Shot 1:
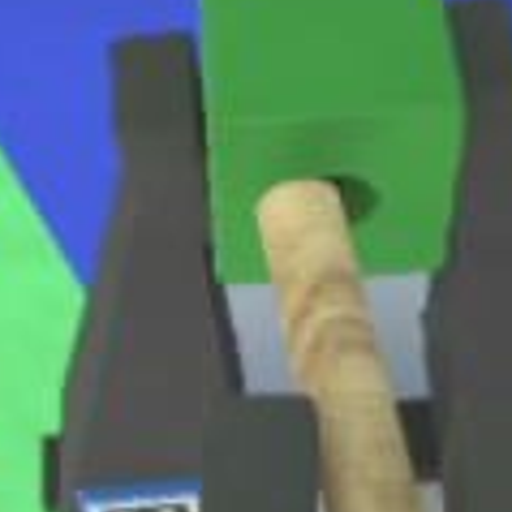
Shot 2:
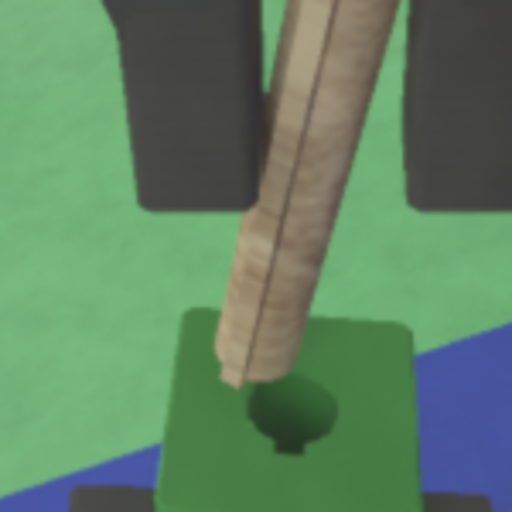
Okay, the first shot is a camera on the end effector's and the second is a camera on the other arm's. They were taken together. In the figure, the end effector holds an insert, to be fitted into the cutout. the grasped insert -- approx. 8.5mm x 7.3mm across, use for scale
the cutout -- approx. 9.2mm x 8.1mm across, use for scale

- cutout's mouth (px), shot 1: [334, 204]
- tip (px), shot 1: [296, 200]
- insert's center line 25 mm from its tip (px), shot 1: [360, 459]
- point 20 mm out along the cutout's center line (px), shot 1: [359, 395]
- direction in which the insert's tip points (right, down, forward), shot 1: [-0.16, -0.81, 0.56]
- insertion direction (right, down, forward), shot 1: [-0.05, -0.79, 0.61]
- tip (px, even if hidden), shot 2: [255, 352]
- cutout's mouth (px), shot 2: [292, 407]
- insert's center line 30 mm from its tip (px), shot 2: [323, 79]
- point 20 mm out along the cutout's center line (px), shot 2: [312, 235]
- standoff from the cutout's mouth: 2.4 mm
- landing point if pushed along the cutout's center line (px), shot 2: [253, 370]
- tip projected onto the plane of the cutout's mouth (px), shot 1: [294, 179]

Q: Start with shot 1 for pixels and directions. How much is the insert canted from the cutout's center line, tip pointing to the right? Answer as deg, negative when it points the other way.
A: -6

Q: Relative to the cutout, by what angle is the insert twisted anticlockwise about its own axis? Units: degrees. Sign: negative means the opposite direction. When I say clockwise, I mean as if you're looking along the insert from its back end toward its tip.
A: -25

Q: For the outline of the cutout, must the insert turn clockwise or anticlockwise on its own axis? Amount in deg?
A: anticlockwise, 25 degrees

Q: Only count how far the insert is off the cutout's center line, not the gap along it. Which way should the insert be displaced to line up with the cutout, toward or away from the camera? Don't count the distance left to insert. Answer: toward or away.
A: away

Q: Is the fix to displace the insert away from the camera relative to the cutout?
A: Yes

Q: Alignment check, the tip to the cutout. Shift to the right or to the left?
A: right

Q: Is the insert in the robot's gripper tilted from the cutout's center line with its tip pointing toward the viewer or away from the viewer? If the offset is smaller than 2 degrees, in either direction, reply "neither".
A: toward

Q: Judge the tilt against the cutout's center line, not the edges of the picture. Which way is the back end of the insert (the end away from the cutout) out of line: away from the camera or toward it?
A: Away from the camera

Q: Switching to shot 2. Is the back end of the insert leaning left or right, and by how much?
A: Right, 6°

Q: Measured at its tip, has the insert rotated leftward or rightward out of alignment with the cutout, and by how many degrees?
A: Leftward, 6°

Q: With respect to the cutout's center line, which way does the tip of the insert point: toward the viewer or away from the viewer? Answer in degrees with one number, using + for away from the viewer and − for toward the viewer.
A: 3

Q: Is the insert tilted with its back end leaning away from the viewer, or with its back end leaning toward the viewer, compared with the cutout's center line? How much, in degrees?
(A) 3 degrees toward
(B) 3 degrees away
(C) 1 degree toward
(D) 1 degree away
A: A

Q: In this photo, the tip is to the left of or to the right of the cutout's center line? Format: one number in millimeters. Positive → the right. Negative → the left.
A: -3.8

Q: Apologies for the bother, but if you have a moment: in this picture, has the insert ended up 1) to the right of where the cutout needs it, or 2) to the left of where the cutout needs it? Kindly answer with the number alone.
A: 2
